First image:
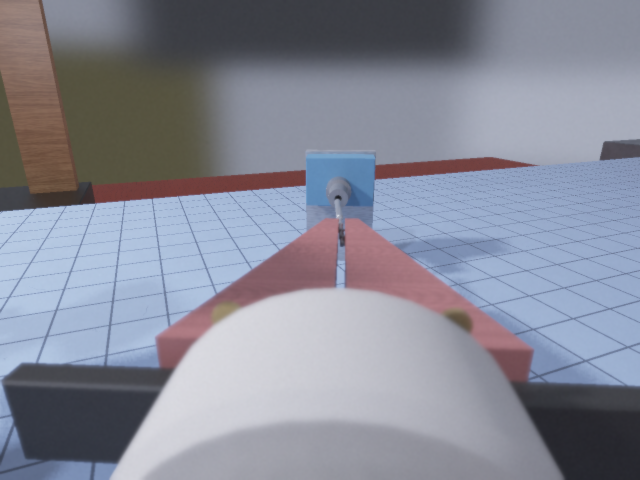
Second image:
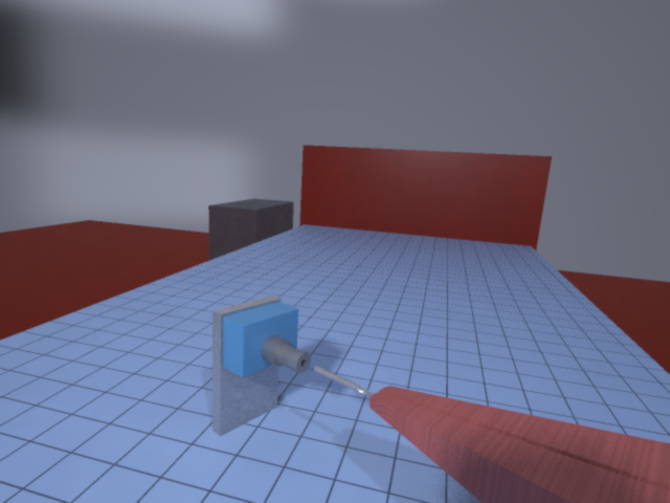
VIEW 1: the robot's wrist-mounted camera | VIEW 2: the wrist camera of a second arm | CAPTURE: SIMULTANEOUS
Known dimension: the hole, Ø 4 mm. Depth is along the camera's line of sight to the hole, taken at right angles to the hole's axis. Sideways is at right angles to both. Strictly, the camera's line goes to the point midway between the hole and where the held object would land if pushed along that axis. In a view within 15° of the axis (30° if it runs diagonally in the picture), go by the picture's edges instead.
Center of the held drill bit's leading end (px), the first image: (337, 201)
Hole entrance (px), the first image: (338, 198)
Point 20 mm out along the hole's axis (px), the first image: (337, 208)
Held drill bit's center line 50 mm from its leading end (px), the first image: (342, 236)
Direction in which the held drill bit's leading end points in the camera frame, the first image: [0.00, -0.38, 0.92]
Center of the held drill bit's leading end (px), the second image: (315, 368)
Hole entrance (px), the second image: (303, 363)
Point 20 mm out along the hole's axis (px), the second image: (333, 377)
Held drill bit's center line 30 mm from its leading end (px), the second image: (365, 392)
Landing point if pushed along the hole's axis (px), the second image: (303, 362)
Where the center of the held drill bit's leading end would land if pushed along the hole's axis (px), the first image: (337, 197)

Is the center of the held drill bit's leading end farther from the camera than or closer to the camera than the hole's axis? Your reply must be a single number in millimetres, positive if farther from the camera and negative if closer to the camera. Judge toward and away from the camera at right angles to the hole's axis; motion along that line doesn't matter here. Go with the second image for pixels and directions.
0

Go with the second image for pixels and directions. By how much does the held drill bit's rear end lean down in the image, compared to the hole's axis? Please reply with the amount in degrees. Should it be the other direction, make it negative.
0

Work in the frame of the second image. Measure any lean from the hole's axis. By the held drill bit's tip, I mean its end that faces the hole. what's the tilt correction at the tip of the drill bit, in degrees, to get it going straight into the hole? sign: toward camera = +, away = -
-4°

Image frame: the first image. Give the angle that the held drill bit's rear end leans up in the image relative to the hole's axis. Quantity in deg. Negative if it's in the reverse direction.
-2

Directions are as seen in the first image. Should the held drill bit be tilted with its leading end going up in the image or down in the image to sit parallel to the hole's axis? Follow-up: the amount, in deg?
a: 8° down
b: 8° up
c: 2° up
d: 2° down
d
